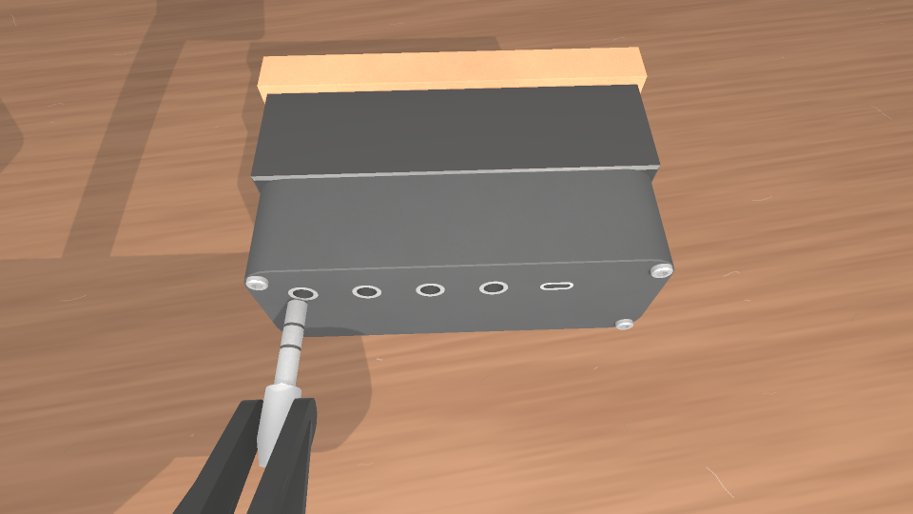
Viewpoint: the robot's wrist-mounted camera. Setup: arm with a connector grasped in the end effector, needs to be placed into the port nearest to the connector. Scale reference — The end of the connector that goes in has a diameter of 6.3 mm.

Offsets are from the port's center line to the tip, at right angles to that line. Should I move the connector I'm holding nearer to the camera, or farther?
I should move it nearer.
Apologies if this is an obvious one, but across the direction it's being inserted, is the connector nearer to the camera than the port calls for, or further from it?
further
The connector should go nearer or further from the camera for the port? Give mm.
Nearer, 5.6 mm.
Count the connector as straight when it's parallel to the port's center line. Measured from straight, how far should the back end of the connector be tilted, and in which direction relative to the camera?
2°, away from the camera
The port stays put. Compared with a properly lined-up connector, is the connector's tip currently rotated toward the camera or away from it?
The tip is rotated 2° away from the camera.
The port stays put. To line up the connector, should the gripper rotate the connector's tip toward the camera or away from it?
Rotate the tip 2° toward the camera.
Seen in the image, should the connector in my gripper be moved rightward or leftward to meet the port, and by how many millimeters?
Rightward, 1.3 mm
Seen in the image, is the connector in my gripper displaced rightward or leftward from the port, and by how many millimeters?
Leftward, 1.3 mm
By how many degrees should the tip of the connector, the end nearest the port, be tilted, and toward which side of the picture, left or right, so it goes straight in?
2° to the left
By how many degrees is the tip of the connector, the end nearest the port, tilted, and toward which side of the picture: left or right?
2° to the right
